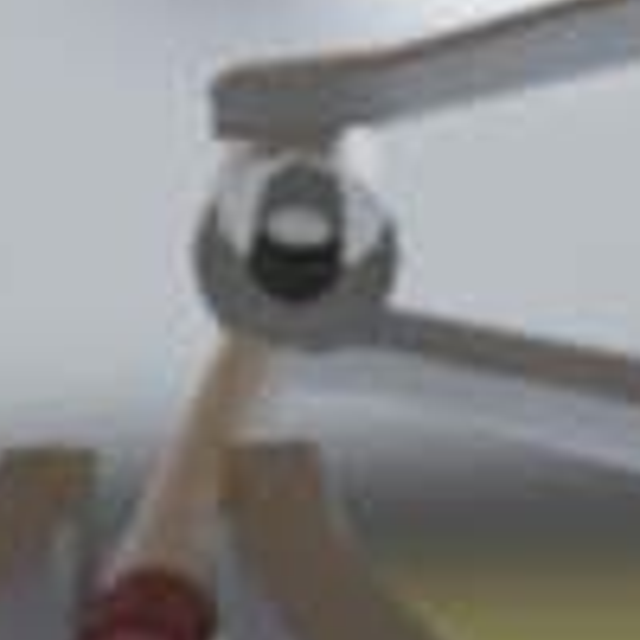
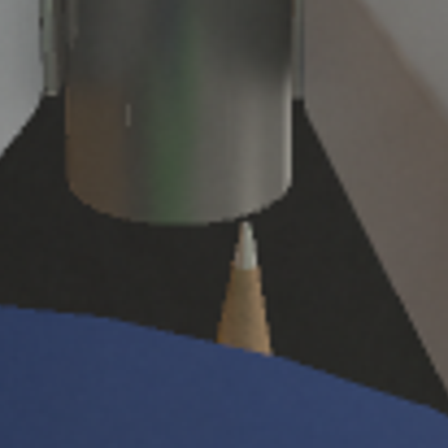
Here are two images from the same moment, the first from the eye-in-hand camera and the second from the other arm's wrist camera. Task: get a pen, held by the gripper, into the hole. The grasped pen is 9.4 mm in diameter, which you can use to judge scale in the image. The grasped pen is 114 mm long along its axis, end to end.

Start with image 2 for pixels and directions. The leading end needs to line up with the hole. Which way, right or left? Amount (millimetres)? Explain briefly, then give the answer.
Leading end at (246, 224), hole at (179, 176)
Gap along the axis ≈ 8.0 mm
Pushed straight in, it lands at (245, 164)
Its miss has a component of 66.3 px right
Scale that way ≈ 8.63 px/mm
Offset = 66.3 / 8.63 = 7.7 mm
Answer: Left, 7.7 mm
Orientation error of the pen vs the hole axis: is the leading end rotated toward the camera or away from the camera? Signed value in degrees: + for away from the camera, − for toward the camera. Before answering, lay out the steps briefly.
Leading end at (246, 224)
10 mm back along its center line: (244, 294)
If it were straight, that would be at (247, 296)
The difference has a component of 1.7 px away from the camera
At about 3.91 px/mm, that's 1.7 / 3.91 = 0.4 mm
Its rear end leans asin(0.4 / 10) = 2° that way, so its leading end points toward the camera
Answer: -2
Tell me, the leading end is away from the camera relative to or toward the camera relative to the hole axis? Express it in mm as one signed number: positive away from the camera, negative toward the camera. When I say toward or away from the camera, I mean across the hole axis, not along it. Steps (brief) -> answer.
Image 2: leading end at (246, 224), hole at (179, 176)
Image 1: leading end at (265, 334), hole at (295, 258)
Let g be the gap along the axis, d the offset away from image 2's camera, and s the offset to the right in image 2
s ≈ 7.7 mm
In image 2 it looks 6.0 mm out along the axis: 0.91 g - 0.41 d + 0.01 s = 6.0
In image 1 it looks -2.6 mm across the axis (right is positive): -1.0 d + 0.09 s = -2.6
Solving: g = 8.0 mm, d = 3.3 mm
Answer: 3.3
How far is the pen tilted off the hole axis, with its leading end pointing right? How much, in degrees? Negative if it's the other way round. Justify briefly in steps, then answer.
Leading end at (246, 224)
10 mm back along its center line: (244, 294)
If it were straight, that would be at (247, 296)
The difference has a component of 2.6 px left
At about 8.26 px/mm, that's 2.6 / 8.26 = 0.3 mm
Its rear end leans asin(0.3 / 10) = 2° that way, so its leading end points right
Answer: 2
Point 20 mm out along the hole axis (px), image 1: (291, 295)
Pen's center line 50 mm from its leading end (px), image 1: (224, 442)
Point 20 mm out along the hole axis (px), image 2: (183, 323)
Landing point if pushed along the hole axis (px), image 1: (267, 318)
